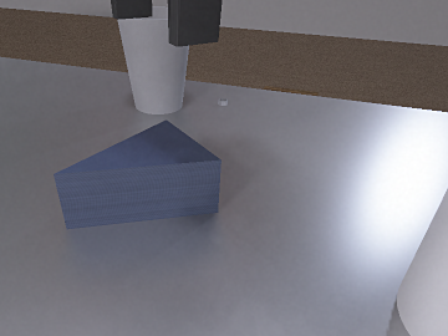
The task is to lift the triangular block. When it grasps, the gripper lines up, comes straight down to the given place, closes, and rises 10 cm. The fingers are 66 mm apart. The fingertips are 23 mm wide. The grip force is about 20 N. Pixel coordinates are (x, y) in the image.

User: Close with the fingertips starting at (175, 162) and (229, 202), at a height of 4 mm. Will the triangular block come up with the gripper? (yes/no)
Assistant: no
